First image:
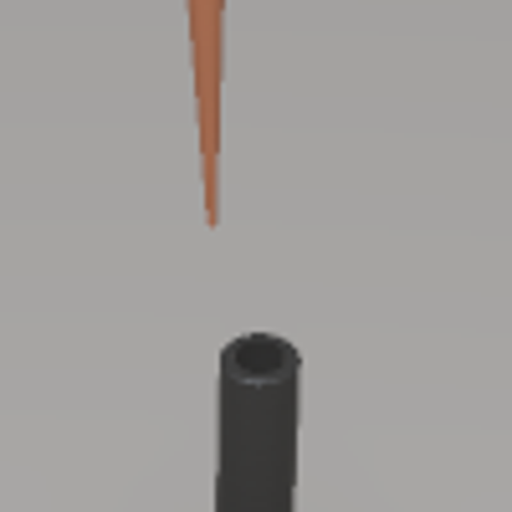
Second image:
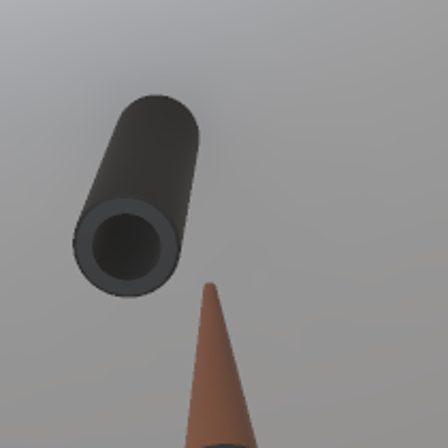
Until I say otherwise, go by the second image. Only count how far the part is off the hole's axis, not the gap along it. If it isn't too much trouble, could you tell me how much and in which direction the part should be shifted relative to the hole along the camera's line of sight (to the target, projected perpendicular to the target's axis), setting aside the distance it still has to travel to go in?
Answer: 3.2 mm away from the camera
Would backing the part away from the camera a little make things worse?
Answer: No
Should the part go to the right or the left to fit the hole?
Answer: It should go to the left.
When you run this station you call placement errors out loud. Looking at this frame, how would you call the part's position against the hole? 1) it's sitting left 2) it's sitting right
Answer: 2
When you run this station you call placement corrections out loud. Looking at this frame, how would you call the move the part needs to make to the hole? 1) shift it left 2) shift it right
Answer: 1
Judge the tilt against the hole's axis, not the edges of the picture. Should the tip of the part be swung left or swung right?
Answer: It should be swung right.
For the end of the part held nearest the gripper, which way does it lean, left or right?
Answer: right
